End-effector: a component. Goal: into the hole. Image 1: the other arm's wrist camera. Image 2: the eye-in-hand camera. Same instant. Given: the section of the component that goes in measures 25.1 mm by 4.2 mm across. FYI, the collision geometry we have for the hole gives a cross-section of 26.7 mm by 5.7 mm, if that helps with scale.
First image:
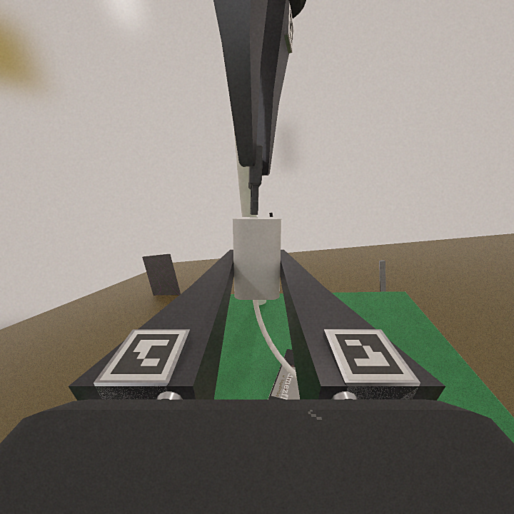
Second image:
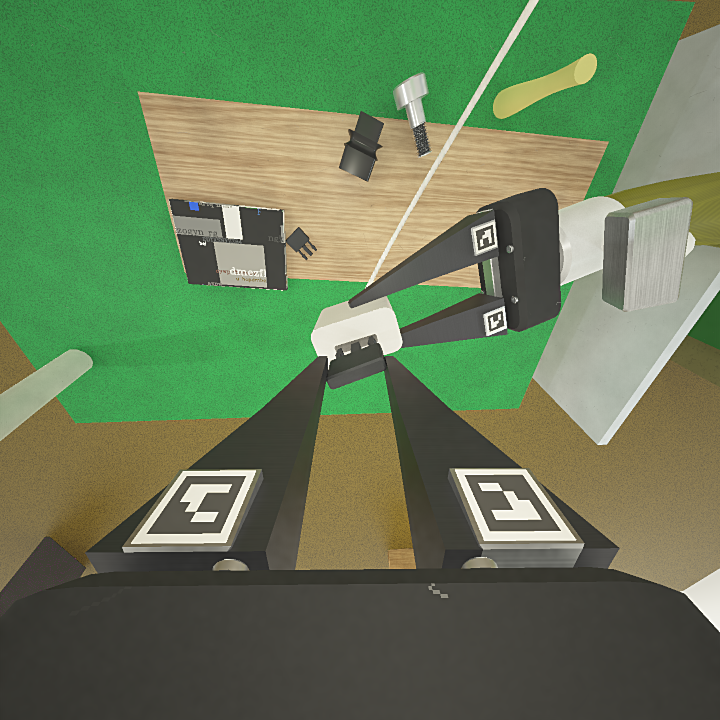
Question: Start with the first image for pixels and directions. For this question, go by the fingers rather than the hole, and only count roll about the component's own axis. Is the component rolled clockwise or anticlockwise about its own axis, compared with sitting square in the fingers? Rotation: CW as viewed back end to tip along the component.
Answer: Anticlockwise
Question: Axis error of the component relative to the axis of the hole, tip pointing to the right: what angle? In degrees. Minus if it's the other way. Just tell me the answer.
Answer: -2
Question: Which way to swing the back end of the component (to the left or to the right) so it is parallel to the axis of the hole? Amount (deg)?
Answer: Left, 2 deg
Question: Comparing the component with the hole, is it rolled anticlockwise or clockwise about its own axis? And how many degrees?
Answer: Anticlockwise, 4 deg
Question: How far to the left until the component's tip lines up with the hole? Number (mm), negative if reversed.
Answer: 0.0
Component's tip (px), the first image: [253, 214]
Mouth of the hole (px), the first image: [253, 217]
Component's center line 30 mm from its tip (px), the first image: [254, 167]
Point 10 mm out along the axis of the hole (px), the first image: [253, 202]
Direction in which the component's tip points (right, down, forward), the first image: [-0.03, 0.98, 0.22]
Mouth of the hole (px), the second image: [356, 344]
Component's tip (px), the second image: [356, 345]
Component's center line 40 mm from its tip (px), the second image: [356, 374]
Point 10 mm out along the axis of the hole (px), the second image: [356, 350]
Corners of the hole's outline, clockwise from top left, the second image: [333, 346], [376, 333], [378, 342], [337, 354]
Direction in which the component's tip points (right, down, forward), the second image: [-0.01, -0.39, 0.92]
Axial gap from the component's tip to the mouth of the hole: 2.1 mm
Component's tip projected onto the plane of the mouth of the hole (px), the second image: [356, 344]
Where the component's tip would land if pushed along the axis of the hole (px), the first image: [253, 217]
